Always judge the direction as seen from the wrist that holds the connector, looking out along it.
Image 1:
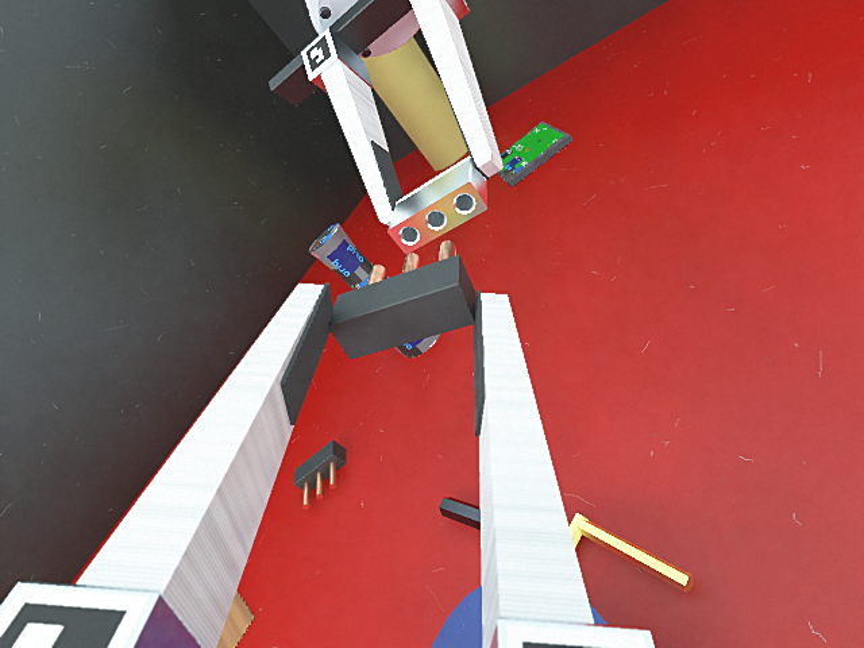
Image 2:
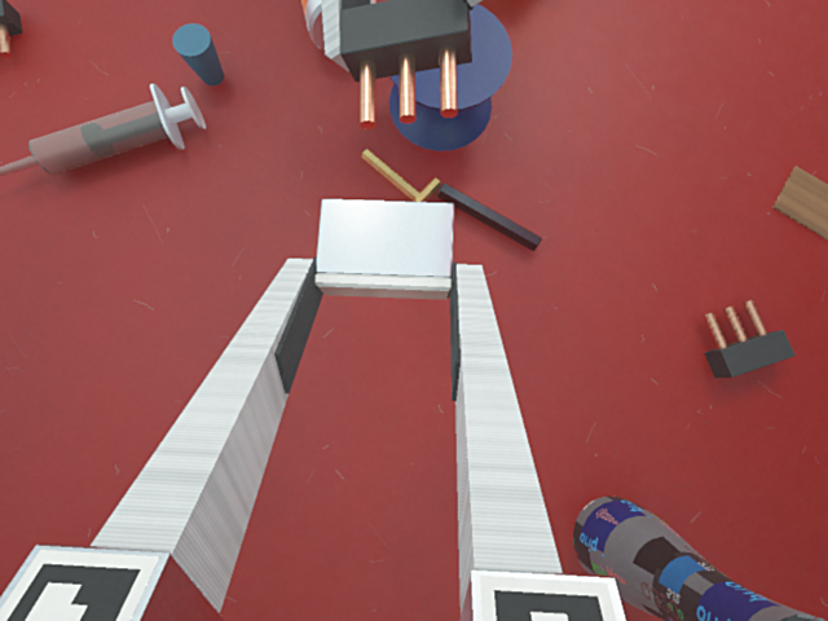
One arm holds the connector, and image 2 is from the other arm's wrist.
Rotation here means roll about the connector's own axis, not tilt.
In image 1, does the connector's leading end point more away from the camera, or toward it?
Away
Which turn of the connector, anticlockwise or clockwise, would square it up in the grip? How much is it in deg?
Clockwise, 24°
